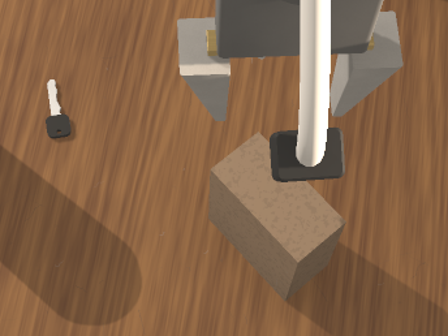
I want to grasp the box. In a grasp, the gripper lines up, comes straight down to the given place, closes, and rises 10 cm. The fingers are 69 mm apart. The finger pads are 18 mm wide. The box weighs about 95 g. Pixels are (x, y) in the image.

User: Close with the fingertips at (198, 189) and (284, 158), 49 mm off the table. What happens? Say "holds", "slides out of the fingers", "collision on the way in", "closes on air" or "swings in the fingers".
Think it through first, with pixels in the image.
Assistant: Way in: clear.
The fingers overlap it by 46 mm from their tips.
Width at the pads: 48 mm
Once gripped, the pads press on it about 10° from head-on.
Weight: about 95 g
Center of mass: (272, 220), 42 mm horizontally from the middle of where it's gripped
The pads can hold that.
Answer: holds
